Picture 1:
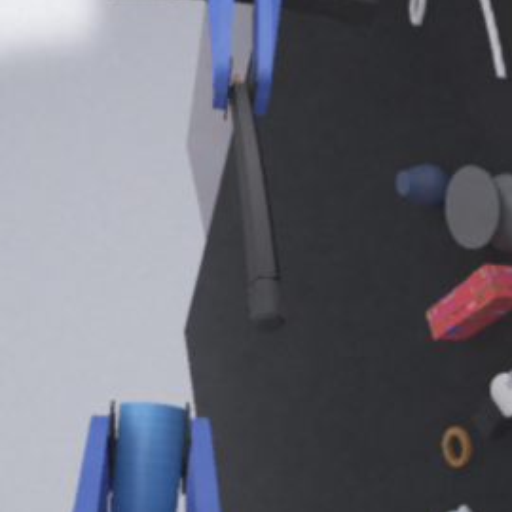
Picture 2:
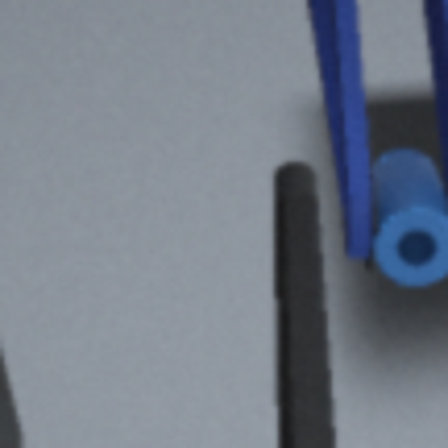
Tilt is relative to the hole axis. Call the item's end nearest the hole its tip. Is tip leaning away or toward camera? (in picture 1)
toward
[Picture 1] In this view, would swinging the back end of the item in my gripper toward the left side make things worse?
Yes
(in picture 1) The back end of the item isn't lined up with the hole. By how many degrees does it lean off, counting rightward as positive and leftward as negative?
-4.2°
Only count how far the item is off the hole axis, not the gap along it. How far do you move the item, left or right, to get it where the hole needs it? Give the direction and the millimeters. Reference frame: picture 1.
29.0 mm left
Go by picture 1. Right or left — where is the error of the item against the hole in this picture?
Right
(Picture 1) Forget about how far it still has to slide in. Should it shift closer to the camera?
No
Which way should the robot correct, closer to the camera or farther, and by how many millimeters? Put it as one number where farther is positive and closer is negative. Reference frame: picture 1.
+20.6 mm
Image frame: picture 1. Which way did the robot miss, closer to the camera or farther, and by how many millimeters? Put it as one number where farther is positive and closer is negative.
-20.6 mm
